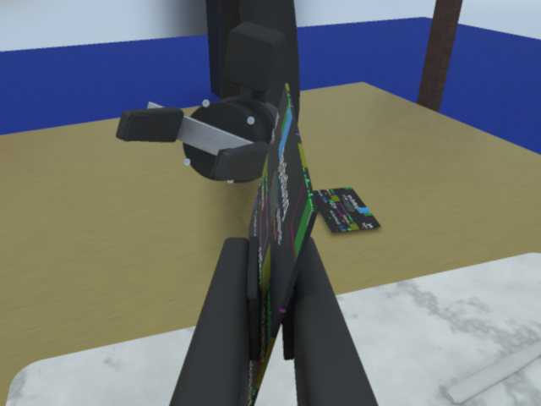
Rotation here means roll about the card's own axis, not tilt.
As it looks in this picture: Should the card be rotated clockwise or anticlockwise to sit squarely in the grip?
anticlockwise
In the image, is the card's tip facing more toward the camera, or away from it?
away
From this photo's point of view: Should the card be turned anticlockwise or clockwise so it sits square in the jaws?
anticlockwise
